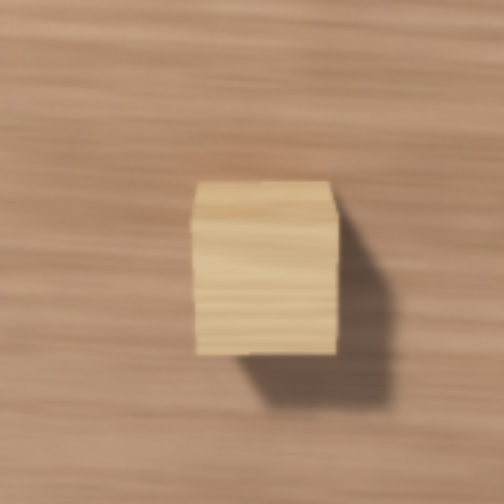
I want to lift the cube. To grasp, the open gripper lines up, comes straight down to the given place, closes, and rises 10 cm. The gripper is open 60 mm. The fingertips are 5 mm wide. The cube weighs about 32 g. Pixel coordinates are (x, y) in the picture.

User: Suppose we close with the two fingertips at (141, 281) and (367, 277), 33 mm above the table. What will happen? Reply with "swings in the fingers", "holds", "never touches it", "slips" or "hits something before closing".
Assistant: holds
